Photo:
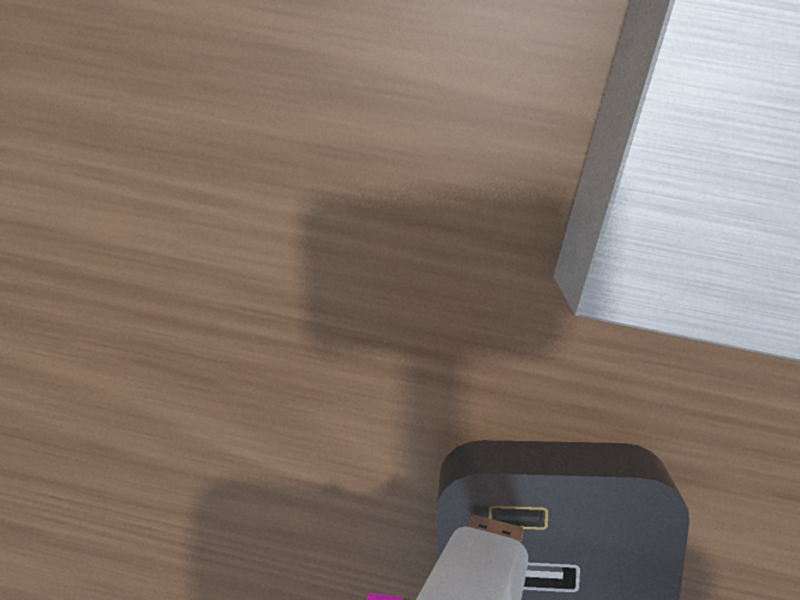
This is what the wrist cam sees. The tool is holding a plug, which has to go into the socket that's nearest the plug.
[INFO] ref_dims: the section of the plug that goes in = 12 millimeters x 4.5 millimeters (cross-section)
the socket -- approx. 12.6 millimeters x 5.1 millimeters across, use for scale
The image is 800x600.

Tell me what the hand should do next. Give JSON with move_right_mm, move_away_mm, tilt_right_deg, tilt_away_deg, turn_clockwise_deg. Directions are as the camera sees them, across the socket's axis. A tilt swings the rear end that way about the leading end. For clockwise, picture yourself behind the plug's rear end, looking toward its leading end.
{"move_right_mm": 5.3, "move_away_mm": -0.5, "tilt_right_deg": 9, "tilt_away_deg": 20, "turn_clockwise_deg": -7}

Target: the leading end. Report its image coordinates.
(496,529)

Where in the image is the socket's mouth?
(518,517)

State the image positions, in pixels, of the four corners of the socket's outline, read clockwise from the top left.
(491,507), (545,509), (544,527), (491,525)

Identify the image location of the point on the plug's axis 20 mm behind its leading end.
(482,567)

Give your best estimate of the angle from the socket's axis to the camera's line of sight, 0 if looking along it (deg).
40

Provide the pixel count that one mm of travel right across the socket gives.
4.3

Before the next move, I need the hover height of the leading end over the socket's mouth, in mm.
3

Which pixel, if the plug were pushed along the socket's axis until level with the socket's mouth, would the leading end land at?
(496,520)
